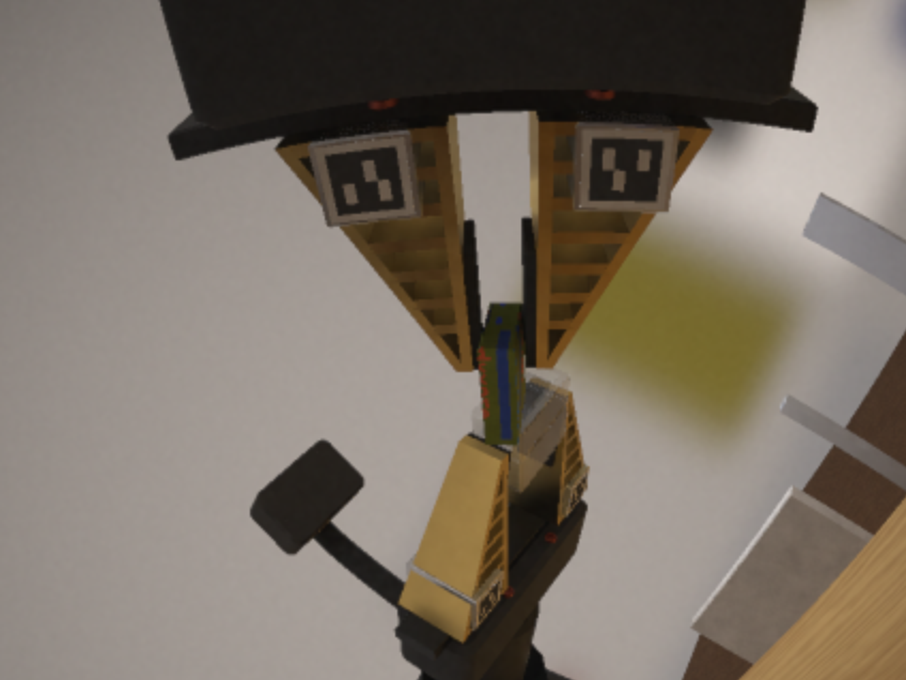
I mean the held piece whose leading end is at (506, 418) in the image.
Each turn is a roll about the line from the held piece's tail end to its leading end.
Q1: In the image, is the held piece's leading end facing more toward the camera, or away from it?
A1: Away

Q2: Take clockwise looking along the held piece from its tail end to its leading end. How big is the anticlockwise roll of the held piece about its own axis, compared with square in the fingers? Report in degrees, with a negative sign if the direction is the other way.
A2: -7
